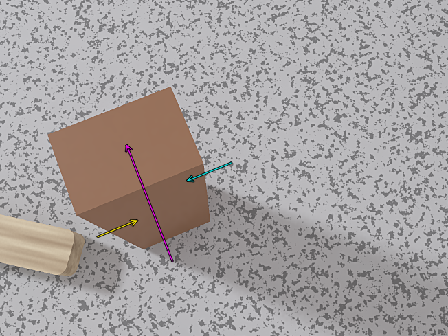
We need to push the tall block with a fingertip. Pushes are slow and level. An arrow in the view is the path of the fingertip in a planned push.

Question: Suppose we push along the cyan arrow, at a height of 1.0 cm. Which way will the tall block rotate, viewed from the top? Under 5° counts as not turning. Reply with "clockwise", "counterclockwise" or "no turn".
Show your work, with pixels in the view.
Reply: The push goes from (231, 162) to (187, 180).
In the view, it goes mostly left.
The center of mass is at (153, 191). Projected to the push's height, it's at (166, 210).
The push's line passes above the center of mass.
Pushing left, above the center of mass, turns it counterclockwise.
Answer: counterclockwise
